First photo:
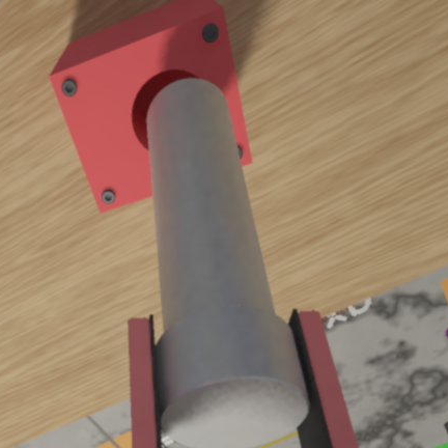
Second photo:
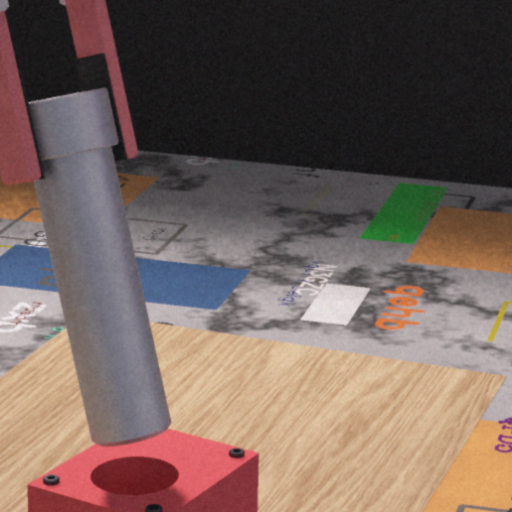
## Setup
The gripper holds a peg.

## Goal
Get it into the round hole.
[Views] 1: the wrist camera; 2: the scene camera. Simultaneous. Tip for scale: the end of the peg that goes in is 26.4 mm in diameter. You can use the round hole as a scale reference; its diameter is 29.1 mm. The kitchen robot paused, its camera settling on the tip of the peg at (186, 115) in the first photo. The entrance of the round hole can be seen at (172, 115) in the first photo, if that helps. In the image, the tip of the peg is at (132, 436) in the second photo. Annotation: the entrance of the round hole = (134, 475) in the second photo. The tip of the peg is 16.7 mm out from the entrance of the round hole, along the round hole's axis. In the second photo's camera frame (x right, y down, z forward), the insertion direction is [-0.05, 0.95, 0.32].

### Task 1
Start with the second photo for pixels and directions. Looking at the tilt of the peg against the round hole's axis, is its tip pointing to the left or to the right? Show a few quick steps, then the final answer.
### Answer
Tip at (132, 436)
50 mm back along its center line: (100, 288)
If it were straight, that would be at (132, 293)
The difference has a component of 32.6 px to the left
At about 3.17 px/mm, that's 32.6 / 3.17 = 10.3 mm
Its rear end leans asin(10.3 / 50) = 12° that way, so its tip points to the right
Answer: right
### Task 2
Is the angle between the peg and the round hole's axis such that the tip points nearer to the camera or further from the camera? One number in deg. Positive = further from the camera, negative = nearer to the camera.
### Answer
-14
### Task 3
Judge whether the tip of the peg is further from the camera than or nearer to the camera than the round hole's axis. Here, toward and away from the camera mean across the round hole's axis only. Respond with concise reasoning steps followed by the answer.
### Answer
The second photo: tip at (132, 436), round hole at (134, 475)
The first photo: tip at (186, 115), round hole at (172, 115)
Let g be the gap along the axis, d the offset away from the second photo's camera, and s the offset to the right in the second photo
s ≈ -0.6 mm
In the second photo it looks 12.7 mm out along the axis: 0.9 g + 0.44 d = 12.7
In the first photo it looks 4.5 mm across the axis (right is positive): -0.81 d - 0.59 s = 4.5
Solving: g = 16.6 mm, d = -5.1 mm
Answer: nearer
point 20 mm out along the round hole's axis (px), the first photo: (176, 130)
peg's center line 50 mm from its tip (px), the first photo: (202, 218)
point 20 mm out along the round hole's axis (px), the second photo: (134, 420)
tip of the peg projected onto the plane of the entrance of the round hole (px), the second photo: (133, 482)
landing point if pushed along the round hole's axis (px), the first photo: (182, 103)
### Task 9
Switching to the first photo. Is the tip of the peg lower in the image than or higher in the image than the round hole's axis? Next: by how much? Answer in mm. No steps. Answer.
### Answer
higher, 3.8 mm
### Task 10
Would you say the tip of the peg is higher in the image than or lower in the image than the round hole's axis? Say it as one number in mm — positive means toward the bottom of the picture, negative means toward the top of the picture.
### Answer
-3.8
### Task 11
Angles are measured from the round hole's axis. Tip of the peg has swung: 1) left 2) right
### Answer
1
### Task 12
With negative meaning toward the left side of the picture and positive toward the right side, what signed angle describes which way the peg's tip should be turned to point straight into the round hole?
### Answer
+2°
